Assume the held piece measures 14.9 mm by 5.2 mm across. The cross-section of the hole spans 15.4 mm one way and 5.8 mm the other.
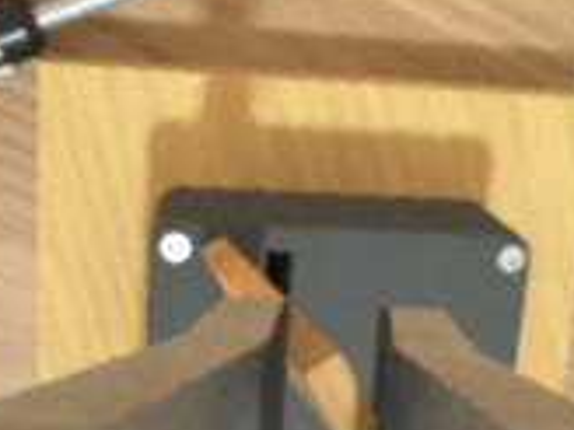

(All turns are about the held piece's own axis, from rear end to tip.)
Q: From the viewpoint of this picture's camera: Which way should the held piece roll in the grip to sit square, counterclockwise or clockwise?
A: clockwise
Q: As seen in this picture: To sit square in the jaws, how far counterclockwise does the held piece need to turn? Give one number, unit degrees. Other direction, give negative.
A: -32
